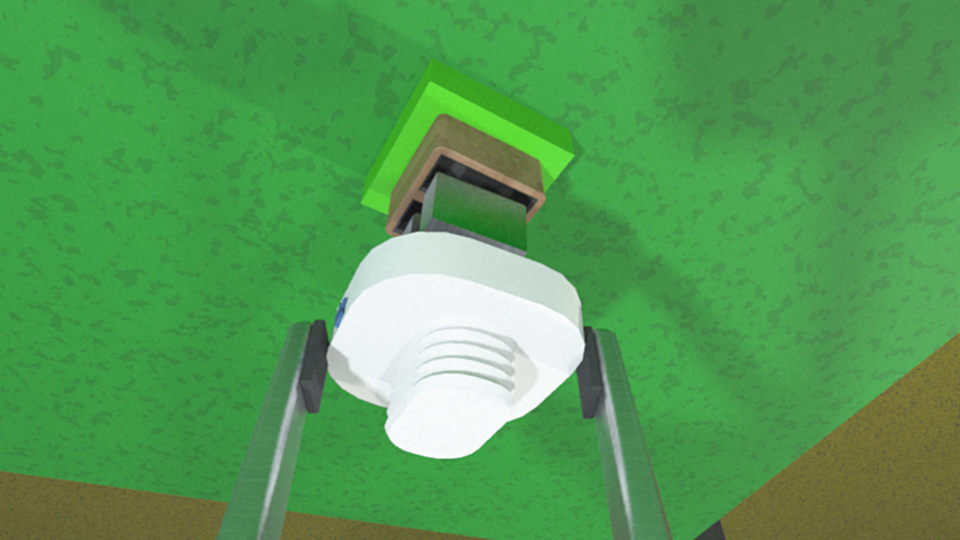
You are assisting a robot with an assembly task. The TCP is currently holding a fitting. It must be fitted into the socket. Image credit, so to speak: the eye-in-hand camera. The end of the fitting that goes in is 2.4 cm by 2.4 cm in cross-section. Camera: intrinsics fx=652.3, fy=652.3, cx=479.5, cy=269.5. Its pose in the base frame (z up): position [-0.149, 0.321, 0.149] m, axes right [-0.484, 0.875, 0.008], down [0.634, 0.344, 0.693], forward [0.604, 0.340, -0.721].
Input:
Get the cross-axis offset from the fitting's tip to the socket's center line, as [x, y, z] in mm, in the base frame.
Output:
[1.7, 1.3, 0.0]
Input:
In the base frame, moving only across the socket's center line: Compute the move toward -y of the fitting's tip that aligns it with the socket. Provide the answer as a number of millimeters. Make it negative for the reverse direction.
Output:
-1.3
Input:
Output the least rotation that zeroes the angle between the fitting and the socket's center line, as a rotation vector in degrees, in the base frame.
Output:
[0, -5, 0]
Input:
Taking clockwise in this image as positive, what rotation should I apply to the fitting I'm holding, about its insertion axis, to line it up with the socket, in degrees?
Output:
+4°
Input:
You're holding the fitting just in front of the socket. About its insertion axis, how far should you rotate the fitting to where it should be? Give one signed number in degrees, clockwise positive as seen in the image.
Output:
+4°
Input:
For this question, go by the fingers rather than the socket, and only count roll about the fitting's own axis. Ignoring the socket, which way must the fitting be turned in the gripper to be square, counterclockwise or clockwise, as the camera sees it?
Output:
It must be turned counterclockwise in the gripper.
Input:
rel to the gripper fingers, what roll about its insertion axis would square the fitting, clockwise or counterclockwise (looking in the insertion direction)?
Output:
counterclockwise
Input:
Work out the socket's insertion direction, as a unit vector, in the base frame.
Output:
[0.00, 0.00, -1.00]
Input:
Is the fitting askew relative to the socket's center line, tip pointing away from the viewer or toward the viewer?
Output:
Toward
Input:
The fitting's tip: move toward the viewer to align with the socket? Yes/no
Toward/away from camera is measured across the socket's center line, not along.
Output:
No
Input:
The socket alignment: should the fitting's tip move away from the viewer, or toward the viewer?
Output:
Away
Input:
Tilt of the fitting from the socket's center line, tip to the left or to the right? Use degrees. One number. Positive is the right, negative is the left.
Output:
2
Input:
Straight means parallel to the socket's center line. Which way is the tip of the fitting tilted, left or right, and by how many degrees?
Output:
Right, 2 degrees
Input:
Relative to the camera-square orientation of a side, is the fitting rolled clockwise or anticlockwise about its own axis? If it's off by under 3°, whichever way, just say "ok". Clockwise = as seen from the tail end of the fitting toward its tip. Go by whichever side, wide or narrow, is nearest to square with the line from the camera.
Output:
Clockwise
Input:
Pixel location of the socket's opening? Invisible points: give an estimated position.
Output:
[463, 215]
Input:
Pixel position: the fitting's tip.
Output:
[462, 218]
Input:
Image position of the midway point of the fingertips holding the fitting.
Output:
[453, 338]
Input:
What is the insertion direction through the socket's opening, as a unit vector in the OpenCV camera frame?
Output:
[-0.01, -0.69, 0.72]
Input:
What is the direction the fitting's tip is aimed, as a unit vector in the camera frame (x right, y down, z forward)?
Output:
[0.03, -0.74, 0.67]
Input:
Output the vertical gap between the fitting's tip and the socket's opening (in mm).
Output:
3.9 mm
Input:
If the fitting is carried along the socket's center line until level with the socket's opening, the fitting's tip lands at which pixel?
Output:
[462, 209]
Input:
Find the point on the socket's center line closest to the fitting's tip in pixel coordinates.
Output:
[463, 225]
